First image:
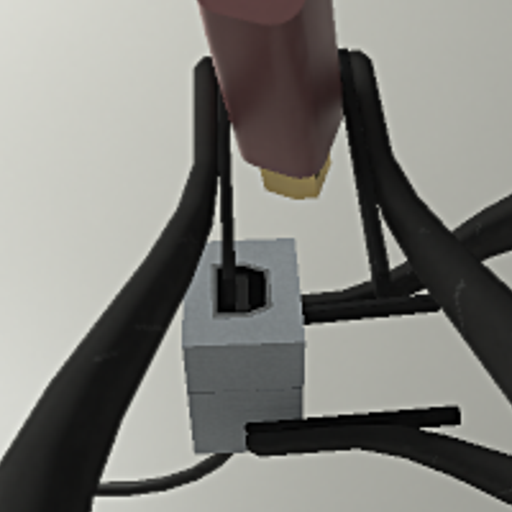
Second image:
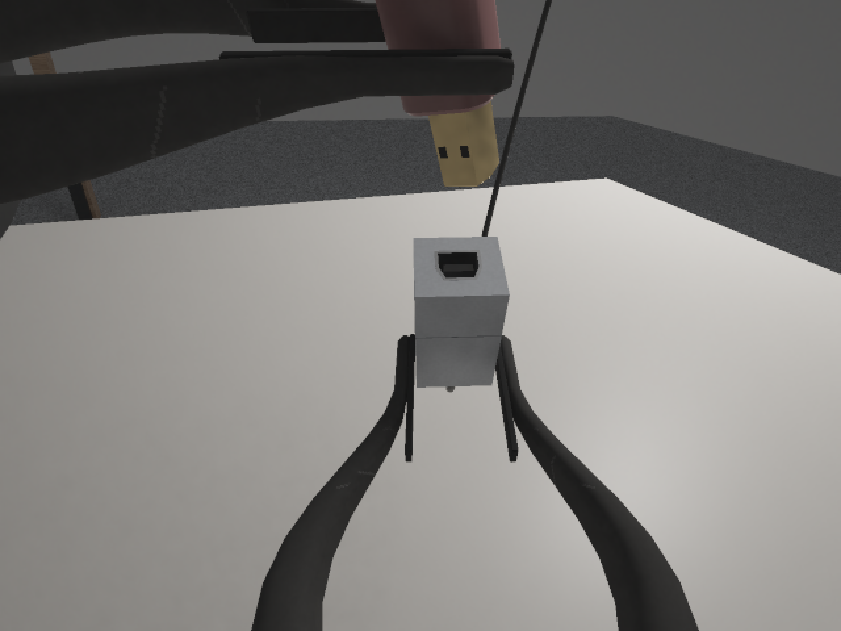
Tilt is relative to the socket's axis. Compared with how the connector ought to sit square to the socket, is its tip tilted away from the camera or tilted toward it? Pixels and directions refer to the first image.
Away from the camera
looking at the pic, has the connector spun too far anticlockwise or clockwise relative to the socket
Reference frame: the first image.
clockwise
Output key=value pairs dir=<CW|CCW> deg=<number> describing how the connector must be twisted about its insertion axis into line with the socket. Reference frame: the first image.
dir=CCW deg=26
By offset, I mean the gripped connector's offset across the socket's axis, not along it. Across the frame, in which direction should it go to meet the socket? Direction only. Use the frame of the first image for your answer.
left
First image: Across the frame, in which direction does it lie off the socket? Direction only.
right
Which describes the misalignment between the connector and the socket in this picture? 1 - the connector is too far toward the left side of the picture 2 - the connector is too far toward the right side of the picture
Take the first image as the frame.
2
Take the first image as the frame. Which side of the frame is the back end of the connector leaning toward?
Left
